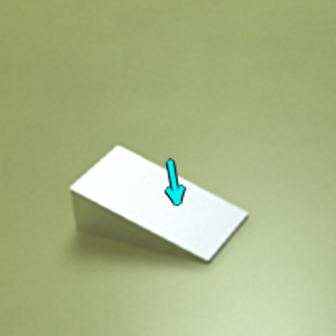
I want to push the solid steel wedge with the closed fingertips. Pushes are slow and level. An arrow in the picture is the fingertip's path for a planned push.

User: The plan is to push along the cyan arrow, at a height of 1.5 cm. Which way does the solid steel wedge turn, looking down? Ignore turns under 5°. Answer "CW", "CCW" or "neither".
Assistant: CW
